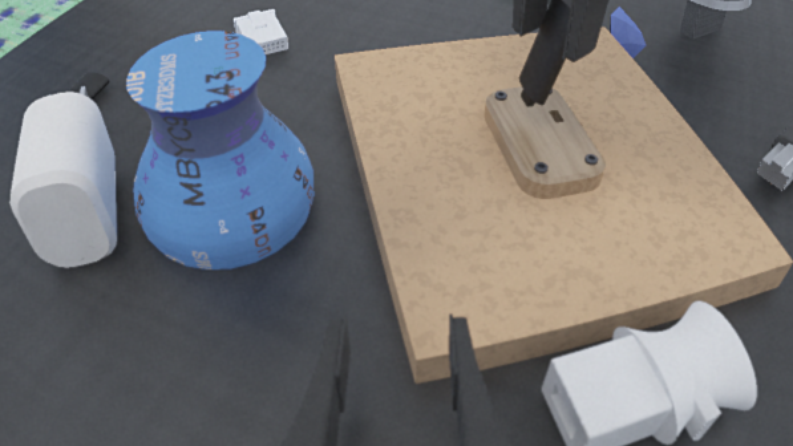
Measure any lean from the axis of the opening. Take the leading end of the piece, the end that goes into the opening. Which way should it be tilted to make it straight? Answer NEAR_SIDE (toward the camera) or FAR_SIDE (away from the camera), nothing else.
NEAR_SIDE
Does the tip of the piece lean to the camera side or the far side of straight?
It leans to the far side, by 2°.
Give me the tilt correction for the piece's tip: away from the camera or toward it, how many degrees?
Toward the camera, 2°
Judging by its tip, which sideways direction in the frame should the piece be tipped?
Right
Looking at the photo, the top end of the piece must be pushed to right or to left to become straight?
left
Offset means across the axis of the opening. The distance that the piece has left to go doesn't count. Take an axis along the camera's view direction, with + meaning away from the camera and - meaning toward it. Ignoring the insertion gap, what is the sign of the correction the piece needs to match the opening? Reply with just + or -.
+
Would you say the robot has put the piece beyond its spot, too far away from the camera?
No
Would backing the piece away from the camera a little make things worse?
No
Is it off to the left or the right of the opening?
left
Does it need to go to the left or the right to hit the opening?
right
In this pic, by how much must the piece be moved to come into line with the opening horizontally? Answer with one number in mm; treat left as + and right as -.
-10.1 mm
